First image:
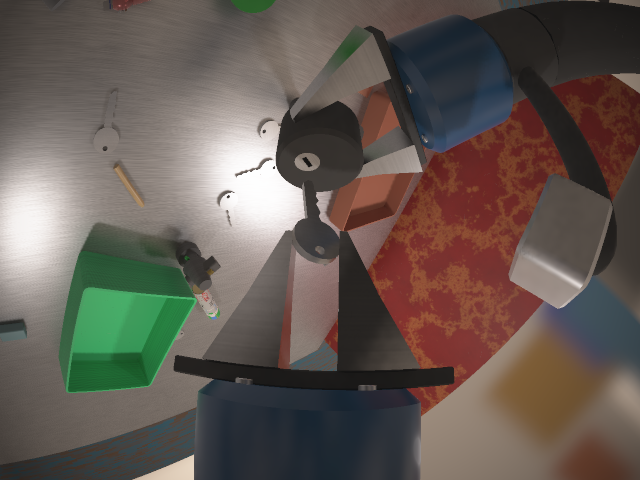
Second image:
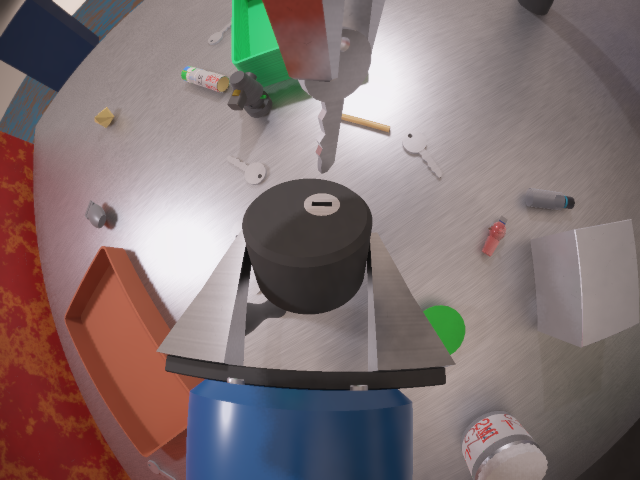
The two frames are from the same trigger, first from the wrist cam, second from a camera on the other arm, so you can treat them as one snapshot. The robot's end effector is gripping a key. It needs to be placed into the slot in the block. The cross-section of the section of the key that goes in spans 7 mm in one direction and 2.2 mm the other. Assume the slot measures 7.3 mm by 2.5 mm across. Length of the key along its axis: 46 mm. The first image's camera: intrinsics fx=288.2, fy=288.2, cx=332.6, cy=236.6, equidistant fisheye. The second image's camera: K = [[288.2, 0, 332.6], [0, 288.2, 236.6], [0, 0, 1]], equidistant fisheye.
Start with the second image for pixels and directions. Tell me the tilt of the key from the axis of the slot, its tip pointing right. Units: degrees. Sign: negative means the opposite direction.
-5
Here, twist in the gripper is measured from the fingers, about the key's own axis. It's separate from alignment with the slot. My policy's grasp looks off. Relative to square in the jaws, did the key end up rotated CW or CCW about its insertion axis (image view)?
CW
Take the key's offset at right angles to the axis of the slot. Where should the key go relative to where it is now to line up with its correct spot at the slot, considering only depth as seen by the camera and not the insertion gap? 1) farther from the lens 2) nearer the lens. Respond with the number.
1
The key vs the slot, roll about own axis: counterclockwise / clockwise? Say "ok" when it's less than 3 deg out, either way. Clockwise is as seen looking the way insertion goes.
Counterclockwise
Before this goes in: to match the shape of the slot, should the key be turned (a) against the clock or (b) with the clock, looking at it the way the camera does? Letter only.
b
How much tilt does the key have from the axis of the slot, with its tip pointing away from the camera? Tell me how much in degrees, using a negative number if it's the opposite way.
10
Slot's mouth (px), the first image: (307, 162)
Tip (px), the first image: (309, 182)
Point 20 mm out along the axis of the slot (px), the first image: (306, 191)
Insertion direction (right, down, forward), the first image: [-0.02, -0.85, 0.52]
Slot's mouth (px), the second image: (321, 204)
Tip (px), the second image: (322, 171)
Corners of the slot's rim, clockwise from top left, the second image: (311, 201), (332, 202), (332, 206), (311, 206)
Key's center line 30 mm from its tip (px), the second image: (333, 86)
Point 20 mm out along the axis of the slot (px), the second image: (321, 155)
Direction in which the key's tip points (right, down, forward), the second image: [-0.11, 0.57, 0.81]
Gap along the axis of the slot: 15.1 mm
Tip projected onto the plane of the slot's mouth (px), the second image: (322, 207)
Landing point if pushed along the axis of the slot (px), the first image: (310, 160)
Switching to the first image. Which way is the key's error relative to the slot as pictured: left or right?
Right
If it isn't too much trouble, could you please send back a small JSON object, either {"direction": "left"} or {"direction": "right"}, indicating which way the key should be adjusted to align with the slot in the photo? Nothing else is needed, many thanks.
{"direction": "left"}
